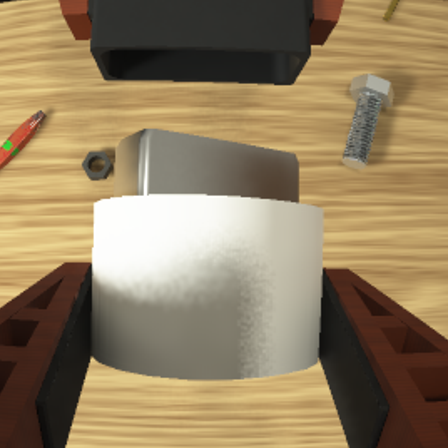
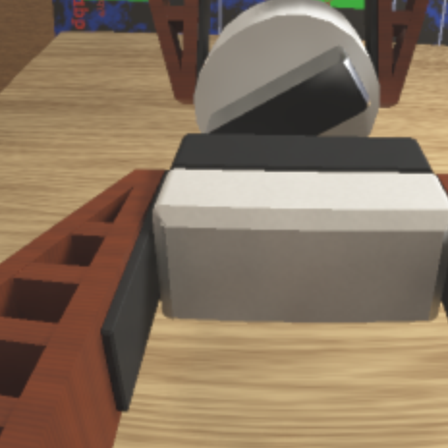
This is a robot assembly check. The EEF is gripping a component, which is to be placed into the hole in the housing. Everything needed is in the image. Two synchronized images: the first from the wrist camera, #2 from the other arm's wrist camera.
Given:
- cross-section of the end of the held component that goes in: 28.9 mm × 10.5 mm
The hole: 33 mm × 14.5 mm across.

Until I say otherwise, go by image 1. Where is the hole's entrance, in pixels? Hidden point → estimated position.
(199, 65)

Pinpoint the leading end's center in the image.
(212, 146)

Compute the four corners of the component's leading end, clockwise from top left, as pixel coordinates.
(118, 140), (147, 127), (298, 154), (260, 162)

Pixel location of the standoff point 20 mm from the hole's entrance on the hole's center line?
(198, 180)

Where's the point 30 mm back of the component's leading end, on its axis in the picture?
(206, 339)

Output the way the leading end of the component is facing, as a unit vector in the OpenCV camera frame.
[0.03, -1.00, 0.02]

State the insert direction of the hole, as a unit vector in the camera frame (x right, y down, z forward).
[0.02, -1.00, 0.02]

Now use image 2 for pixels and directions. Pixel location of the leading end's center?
(286, 121)

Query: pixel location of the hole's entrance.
(299, 187)

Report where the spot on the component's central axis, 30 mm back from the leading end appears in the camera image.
(286, 73)

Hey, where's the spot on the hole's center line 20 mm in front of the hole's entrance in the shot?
(296, 137)

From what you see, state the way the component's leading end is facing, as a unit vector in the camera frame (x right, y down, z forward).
[-0.02, 0.35, -0.94]

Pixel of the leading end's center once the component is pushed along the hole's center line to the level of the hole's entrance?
(287, 157)

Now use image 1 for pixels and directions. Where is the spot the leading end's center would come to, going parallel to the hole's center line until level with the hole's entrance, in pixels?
(212, 55)

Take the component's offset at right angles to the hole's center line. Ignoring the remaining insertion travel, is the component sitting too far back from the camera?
No.

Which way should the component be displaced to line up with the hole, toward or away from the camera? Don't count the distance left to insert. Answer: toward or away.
away

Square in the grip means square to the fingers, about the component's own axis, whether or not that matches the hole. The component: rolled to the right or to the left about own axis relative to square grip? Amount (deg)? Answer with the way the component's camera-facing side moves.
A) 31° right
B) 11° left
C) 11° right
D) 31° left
A

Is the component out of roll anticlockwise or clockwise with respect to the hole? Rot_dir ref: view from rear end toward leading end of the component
Clockwise
